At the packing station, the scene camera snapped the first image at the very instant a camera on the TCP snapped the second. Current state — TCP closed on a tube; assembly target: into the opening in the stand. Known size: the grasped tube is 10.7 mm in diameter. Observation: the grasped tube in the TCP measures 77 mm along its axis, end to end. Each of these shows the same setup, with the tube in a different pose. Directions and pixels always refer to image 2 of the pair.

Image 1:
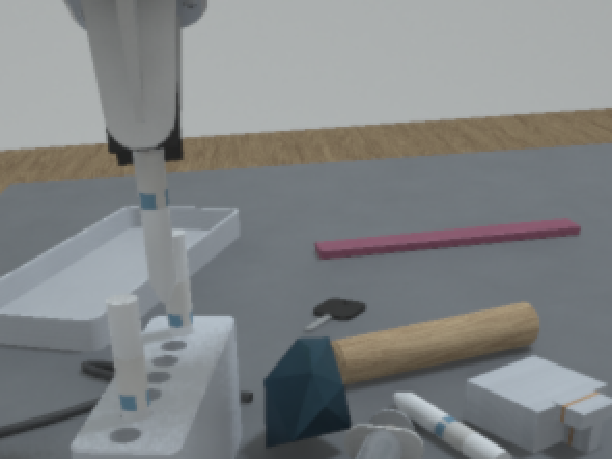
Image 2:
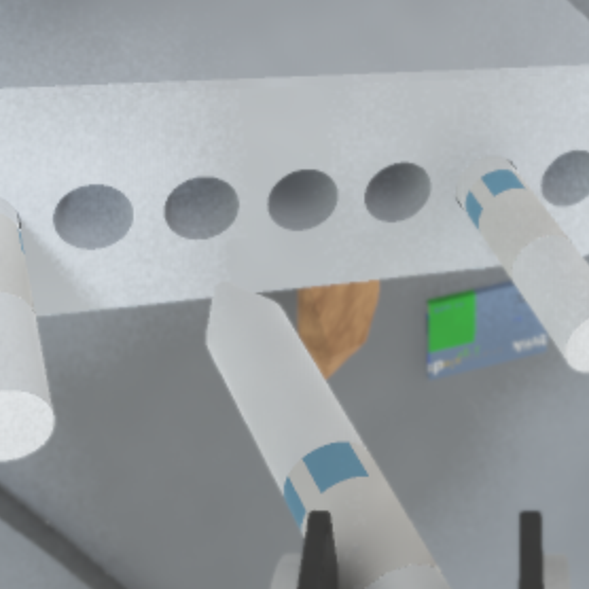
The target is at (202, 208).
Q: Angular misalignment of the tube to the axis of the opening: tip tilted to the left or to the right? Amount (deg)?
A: left, 5°

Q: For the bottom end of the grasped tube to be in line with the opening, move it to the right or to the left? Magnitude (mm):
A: right, 1.2 mm
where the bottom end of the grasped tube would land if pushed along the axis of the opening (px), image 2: (189, 198)
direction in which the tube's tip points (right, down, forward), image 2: [-0.47, -0.55, 0.69]

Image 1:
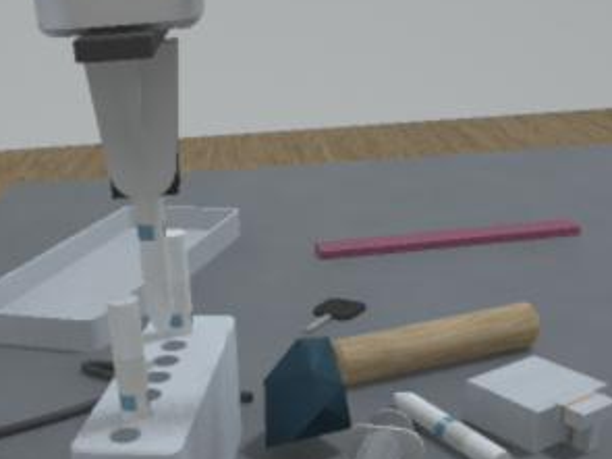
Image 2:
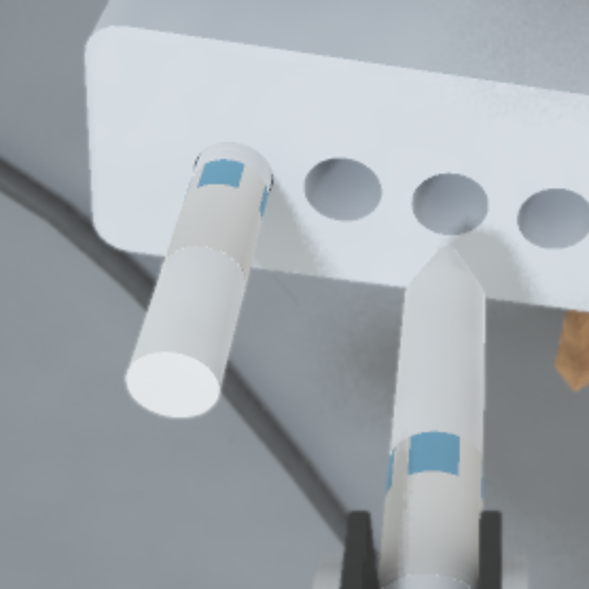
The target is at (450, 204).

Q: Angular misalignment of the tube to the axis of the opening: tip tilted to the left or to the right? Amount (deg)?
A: 0°

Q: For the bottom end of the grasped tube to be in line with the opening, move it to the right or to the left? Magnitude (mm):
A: 0.0 mm
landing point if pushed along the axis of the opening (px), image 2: (450, 204)
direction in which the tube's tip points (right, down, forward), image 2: [0.00, -0.64, 0.77]

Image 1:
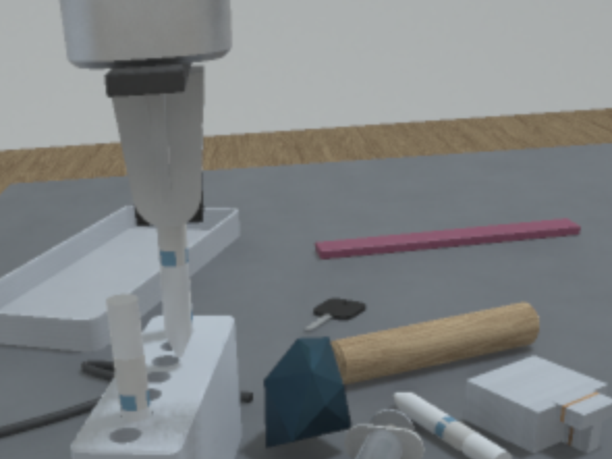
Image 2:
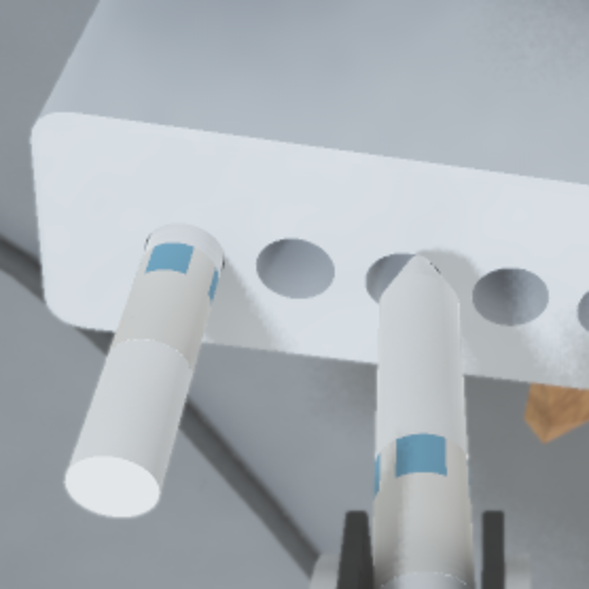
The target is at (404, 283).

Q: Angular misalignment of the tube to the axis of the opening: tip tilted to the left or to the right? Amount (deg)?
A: left, 3°

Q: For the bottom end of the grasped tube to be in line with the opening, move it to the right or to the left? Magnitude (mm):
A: left, 1.8 mm
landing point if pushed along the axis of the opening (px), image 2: (419, 250)
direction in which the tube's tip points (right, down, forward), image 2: [-0.06, -0.62, 0.79]
